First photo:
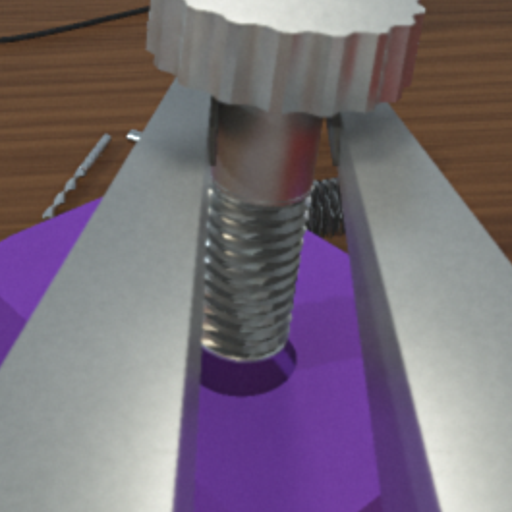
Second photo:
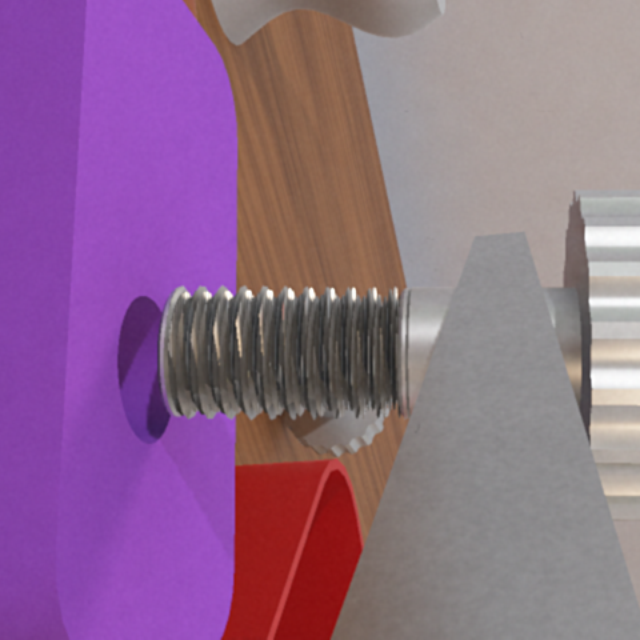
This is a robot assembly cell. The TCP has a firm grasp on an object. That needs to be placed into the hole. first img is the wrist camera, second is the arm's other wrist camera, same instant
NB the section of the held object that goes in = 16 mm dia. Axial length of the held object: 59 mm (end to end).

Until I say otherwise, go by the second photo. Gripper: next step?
Tilt the object's rear end 5° toward the top of the picture and 6° toward the viewer, pivoting on its tip. Move the object 2 mm toward the bottom of the picture and 2 mm toward the viewer. Then push it straight in.
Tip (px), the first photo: (238, 333)
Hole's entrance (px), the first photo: (241, 357)
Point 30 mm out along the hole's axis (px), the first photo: (241, 192)
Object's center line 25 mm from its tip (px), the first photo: (258, 195)
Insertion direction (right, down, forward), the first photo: [0.00, 0.93, 0.36]
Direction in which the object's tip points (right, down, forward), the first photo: [-0.12, 0.94, 0.32]
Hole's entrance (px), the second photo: (148, 369)
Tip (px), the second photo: (174, 352)
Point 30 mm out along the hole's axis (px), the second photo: (397, 349)
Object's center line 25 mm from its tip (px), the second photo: (382, 352)
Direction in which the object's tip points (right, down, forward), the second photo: [-1.00, 0.00, 0.05]
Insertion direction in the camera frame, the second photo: [-0.99, 0.09, 0.14]
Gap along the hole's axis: 3 mm
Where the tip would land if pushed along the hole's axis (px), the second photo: (152, 353)
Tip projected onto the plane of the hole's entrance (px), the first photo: (239, 346)
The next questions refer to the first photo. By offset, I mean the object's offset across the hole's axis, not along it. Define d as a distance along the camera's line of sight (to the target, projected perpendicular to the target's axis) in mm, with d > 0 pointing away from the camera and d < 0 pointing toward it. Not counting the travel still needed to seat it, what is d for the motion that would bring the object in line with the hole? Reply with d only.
-3
